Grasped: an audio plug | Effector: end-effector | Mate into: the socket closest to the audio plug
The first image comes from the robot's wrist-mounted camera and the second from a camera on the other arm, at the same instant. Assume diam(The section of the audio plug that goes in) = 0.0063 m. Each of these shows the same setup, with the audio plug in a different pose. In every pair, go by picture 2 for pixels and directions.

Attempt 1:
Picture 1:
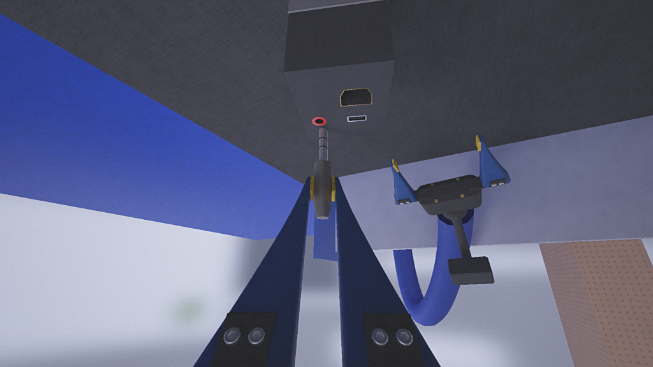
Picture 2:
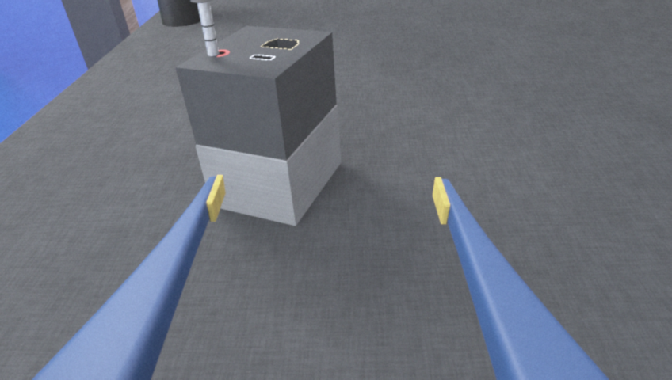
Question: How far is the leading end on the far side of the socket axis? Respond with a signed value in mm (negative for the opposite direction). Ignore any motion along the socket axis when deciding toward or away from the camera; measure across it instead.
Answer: -7.7
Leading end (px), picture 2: (213, 55)
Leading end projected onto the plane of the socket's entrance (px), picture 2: (214, 58)

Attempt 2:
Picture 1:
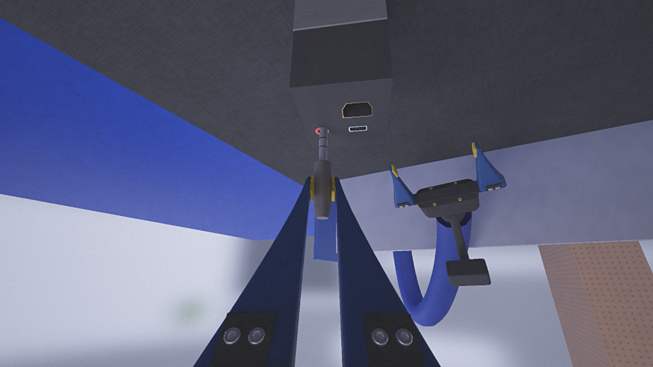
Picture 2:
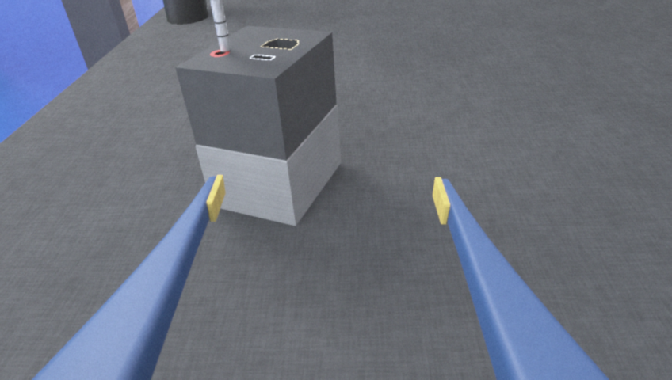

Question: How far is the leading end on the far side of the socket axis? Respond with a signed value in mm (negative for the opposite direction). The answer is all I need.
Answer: 1.7
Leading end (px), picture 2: (226, 51)
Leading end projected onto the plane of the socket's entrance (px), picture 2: (226, 51)

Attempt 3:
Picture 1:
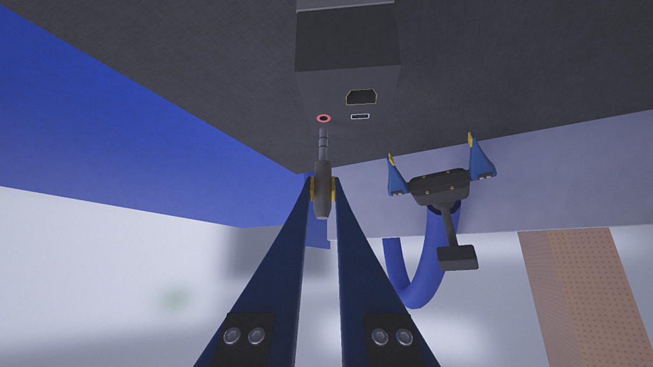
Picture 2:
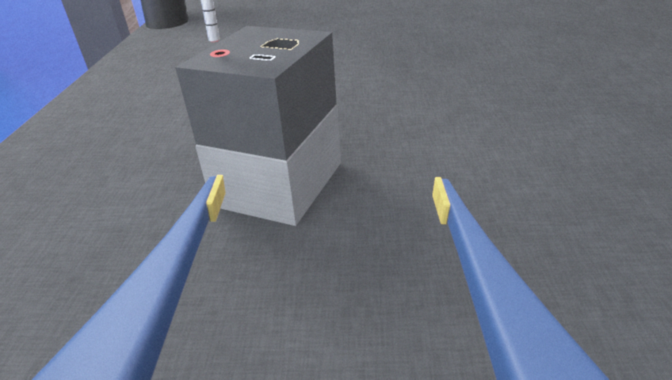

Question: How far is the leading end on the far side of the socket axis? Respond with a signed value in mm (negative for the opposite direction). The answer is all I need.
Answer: -1.7
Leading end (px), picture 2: (214, 41)
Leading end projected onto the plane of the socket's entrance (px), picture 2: (217, 54)
